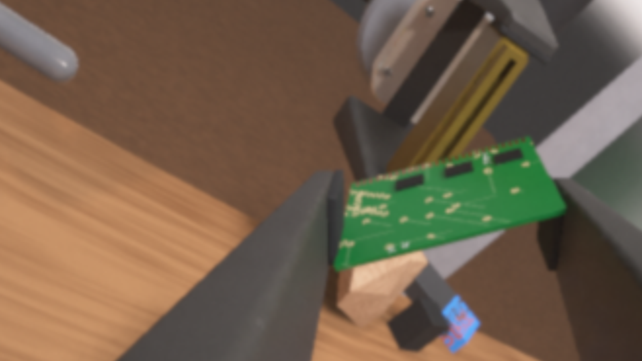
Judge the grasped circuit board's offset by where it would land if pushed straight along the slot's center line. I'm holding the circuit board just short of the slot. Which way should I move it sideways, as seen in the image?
Right.
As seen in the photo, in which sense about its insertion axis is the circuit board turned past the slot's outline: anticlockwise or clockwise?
clockwise
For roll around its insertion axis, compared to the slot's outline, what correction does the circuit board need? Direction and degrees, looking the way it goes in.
Counterclockwise 39.6°
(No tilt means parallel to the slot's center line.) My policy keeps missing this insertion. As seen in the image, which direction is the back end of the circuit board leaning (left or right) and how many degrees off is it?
Left, 2.1 degrees
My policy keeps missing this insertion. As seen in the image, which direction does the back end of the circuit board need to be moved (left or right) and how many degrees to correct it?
Right, 2.1 degrees
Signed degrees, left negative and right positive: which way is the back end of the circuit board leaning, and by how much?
-2.1°
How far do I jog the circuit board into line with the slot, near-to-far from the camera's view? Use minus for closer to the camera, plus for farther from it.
-5.9 mm
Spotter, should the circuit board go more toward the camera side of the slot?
Yes
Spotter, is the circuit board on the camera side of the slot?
No
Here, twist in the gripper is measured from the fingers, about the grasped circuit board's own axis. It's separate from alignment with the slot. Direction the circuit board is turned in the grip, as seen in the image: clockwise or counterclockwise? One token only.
counterclockwise
